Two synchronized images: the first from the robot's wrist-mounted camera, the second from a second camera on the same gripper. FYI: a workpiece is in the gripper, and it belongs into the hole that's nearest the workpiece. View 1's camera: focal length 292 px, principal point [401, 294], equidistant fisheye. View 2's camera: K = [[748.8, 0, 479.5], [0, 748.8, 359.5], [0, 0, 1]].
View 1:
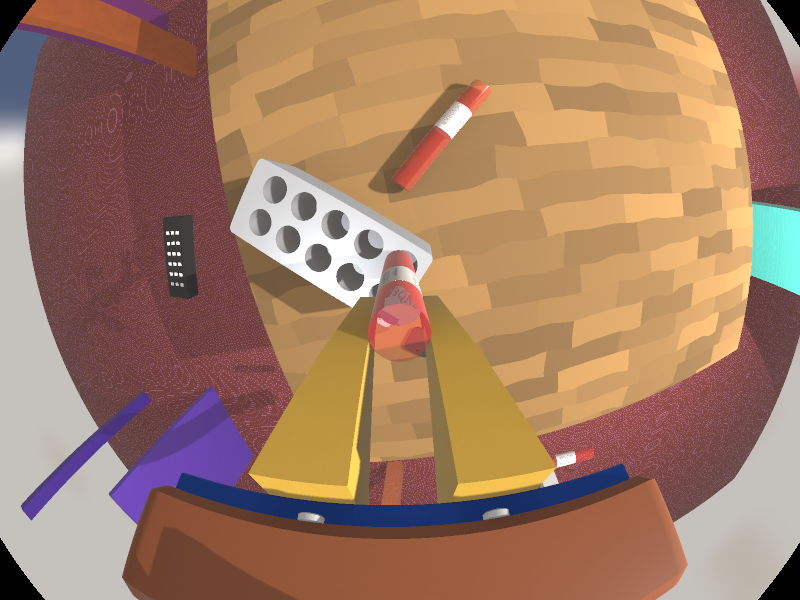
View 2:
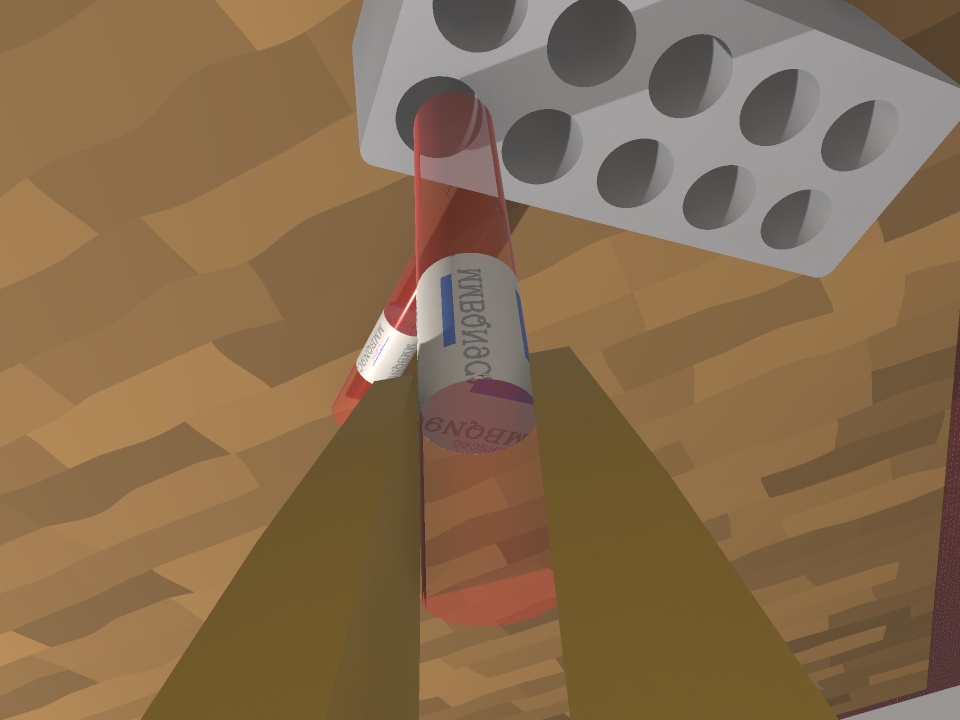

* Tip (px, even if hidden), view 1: [398, 263]
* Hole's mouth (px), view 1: [402, 264]
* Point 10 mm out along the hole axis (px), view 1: [401, 267]
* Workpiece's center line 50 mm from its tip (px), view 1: [398, 280]
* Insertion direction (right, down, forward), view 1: [0.07, -0.29, 0.95]
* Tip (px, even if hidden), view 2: [453, 127]
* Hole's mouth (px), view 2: [439, 118]
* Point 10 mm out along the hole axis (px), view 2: [444, 139]
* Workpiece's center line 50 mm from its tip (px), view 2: [465, 261]
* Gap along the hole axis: 2.7 mm
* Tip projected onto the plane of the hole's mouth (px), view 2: [451, 121]
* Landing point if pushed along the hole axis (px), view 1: [398, 262]
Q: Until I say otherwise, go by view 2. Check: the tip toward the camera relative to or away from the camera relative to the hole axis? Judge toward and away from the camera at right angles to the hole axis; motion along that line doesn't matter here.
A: Away
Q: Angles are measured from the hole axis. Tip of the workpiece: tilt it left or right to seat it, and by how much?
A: Left by 5°
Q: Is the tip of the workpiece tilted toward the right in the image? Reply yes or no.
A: yes
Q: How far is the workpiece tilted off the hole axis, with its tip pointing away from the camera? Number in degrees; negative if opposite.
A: -1
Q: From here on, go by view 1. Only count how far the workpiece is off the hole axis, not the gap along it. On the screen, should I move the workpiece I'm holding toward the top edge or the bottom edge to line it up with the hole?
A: bottom
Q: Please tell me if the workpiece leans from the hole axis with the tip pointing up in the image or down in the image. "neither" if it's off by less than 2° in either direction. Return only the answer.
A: neither
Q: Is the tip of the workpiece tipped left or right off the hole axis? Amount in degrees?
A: Left, 5°
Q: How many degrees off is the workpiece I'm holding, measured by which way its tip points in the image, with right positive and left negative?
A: -5°
